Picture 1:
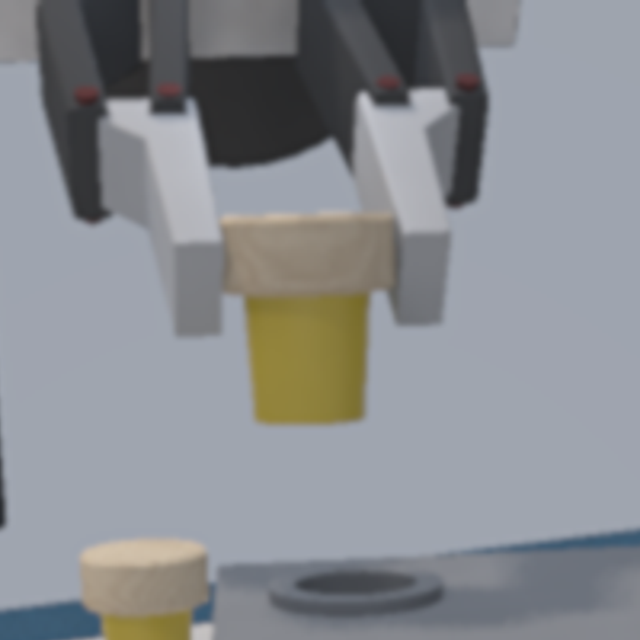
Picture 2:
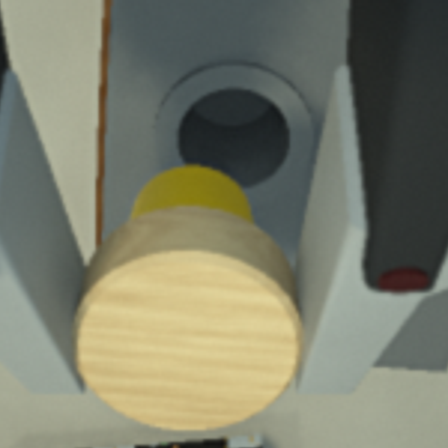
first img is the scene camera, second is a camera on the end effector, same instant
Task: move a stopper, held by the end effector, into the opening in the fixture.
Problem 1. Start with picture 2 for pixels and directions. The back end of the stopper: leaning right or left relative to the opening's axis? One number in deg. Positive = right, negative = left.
1
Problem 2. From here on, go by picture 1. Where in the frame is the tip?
(309,419)
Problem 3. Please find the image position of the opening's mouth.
(355,582)
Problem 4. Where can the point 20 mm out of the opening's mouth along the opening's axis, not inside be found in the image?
(352,474)
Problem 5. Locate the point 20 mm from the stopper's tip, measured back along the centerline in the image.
(307,304)
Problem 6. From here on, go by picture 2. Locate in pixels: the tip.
(191,218)
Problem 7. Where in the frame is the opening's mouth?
(233,140)
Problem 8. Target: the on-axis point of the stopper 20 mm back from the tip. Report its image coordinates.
(189,287)
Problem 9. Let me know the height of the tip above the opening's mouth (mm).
30
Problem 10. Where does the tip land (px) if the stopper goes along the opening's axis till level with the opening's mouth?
(196,143)
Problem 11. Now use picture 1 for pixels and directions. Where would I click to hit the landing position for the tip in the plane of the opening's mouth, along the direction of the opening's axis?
(315,586)
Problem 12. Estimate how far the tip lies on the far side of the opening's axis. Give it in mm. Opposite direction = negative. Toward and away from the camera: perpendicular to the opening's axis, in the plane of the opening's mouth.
-2
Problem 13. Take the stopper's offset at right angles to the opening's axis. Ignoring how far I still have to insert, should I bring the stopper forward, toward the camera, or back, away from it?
I should bring it back.
